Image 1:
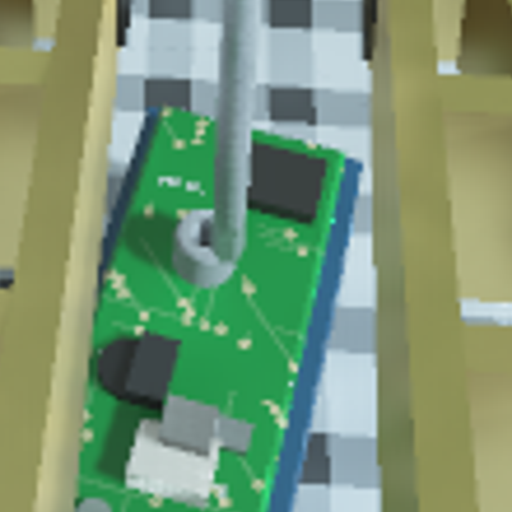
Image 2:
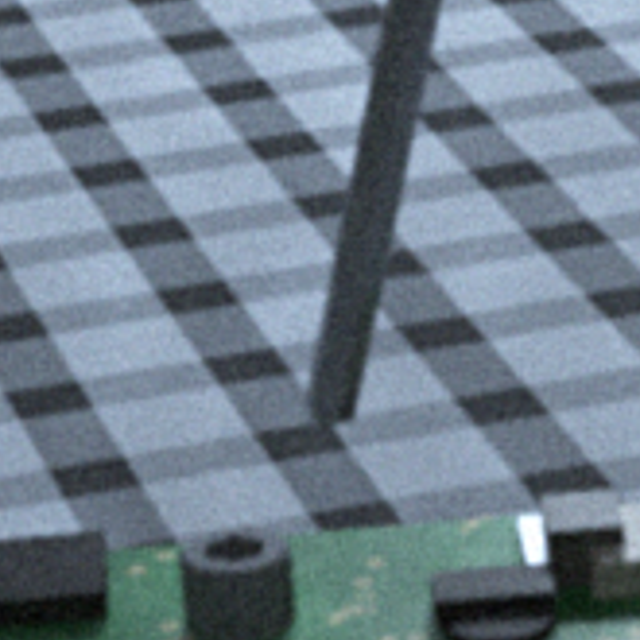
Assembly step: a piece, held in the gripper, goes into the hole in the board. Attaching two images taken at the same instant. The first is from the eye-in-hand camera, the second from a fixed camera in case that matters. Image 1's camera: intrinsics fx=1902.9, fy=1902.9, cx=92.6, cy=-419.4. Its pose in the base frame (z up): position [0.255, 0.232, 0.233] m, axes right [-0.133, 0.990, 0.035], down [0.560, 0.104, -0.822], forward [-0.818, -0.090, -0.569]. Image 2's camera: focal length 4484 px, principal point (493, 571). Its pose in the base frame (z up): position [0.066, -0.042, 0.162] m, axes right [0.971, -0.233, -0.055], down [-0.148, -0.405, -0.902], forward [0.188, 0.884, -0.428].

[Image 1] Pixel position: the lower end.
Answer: (227, 249)
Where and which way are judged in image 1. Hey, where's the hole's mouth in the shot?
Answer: (207, 233)
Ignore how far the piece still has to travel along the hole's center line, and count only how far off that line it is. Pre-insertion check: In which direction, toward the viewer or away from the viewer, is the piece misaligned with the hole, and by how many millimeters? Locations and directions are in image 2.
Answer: Away from the viewer, 3.7 mm
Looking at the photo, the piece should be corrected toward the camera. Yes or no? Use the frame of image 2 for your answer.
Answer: Yes
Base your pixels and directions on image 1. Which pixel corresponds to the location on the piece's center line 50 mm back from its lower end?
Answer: (238, 50)
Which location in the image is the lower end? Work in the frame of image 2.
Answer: (328, 415)
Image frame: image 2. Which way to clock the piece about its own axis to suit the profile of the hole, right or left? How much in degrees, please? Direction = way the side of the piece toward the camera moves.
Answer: Hard to tell from this view: probably between 38° left and 4° left. A closer look or another angle would help.
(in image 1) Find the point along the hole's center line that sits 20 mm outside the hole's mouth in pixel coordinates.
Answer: (218, 126)
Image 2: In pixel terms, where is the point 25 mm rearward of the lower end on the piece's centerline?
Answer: (399, 72)
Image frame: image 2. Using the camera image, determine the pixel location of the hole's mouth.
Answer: (234, 548)
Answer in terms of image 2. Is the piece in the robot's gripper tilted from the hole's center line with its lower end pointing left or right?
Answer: left
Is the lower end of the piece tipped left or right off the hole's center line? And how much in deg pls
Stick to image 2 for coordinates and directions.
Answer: left, 15°
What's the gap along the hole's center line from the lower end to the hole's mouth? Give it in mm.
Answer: 7.7 mm
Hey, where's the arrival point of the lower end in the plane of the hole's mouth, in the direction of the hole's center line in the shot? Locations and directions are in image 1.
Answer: (222, 289)
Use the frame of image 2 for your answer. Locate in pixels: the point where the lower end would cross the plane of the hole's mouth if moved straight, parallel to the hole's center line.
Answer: (336, 518)
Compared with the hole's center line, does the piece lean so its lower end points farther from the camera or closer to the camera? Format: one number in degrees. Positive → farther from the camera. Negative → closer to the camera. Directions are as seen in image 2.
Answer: -1
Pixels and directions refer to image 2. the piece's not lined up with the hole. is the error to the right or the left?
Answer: to the right
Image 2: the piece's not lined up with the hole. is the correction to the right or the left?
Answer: to the left
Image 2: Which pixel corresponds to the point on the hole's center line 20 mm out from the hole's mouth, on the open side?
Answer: (210, 276)
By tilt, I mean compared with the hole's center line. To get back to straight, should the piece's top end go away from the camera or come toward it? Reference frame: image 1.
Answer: Away
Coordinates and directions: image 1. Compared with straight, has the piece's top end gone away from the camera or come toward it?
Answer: Toward
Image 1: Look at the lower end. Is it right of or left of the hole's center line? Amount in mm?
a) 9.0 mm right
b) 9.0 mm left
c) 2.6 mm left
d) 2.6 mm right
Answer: d
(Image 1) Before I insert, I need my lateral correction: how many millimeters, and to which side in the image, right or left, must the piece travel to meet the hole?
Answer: 2.6 mm, left
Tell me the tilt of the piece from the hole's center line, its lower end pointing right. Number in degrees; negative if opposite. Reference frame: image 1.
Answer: +2
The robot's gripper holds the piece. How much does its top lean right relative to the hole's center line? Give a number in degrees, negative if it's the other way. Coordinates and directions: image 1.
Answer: -2
